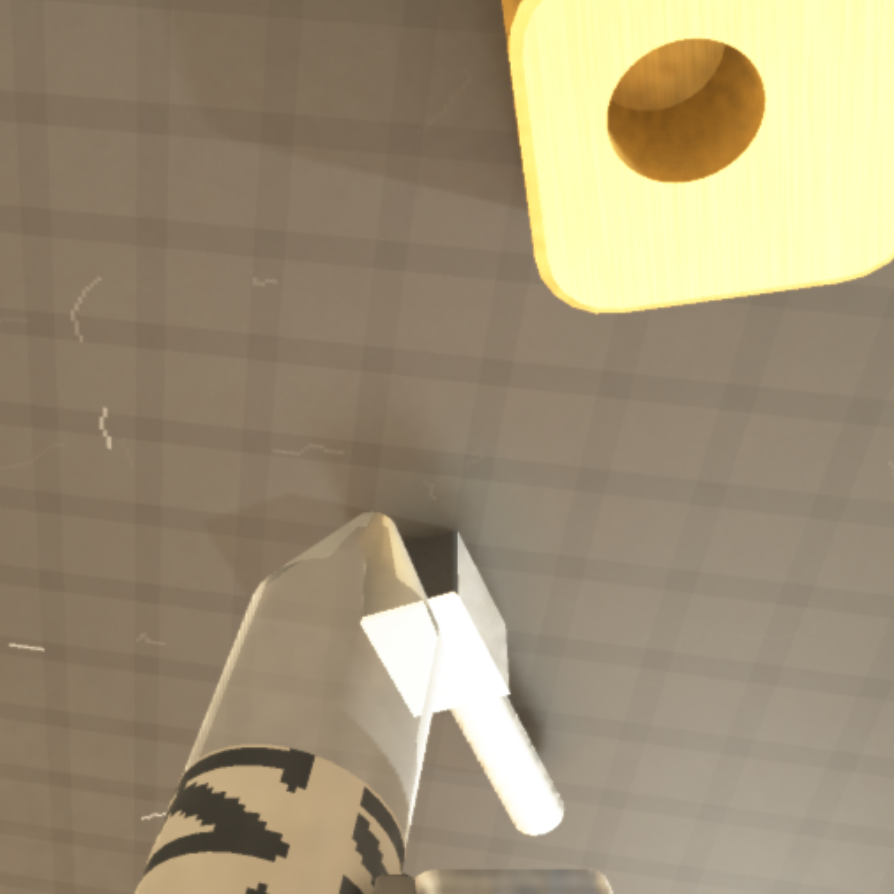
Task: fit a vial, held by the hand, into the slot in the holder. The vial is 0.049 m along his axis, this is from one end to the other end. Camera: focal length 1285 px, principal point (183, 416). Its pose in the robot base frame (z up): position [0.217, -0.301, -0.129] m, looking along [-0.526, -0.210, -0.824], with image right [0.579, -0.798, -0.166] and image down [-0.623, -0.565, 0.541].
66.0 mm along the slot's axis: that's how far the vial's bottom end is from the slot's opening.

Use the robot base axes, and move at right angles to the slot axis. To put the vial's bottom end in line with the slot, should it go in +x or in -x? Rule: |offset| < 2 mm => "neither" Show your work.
Move right ≈ 27.8 mm, along [0.80, -0.60, 0.00]
Move away from the camera ≈ 3.3 mm, along [-0.60, -0.80, 0.00]
x: 27.8 × 0.8 + 3.3 × -0.6 = 20.3 mm
So: +x

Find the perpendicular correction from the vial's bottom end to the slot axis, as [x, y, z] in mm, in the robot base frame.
[20.4, -19.2, 0.0]

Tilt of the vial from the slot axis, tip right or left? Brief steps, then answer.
Tip at (374, 530)
20 mm back along its center line: (305, 766)
If it were straight, that would be at (357, 774)
The difference has a component of 48.4 px left
At about 19.41 px/mm, that's 48.4 / 19.41 = 2.5 mm
Its back end leans asin(2.5 / 20) = 7° that way, so its tip points right
So: Right

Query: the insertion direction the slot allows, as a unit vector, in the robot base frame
[0.00, 0.00, -1.00]

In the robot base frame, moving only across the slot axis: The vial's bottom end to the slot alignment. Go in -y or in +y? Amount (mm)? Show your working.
Move right ≈ 27.8 mm, along [0.80, -0.60, 0.00]
Move away from the camera ≈ 3.3 mm, along [-0.60, -0.80, 0.00]
y: 27.8 × -0.6 + 3.3 × -0.8 = -19.3 mm
So: -y, 19.3 mm
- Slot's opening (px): (684, 112)
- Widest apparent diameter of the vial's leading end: 45 px
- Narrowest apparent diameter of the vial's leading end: 35 px
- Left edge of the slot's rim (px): (607, 130)
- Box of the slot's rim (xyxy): [606, 38, 765, 183]
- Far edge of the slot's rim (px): (692, 181)
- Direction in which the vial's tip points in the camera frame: [0.29, -0.53, 0.80]
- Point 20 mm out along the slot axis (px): (720, 192)
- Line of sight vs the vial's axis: 38°
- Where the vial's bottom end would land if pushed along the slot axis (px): (402, 145)
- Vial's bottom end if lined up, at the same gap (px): (861, 508)
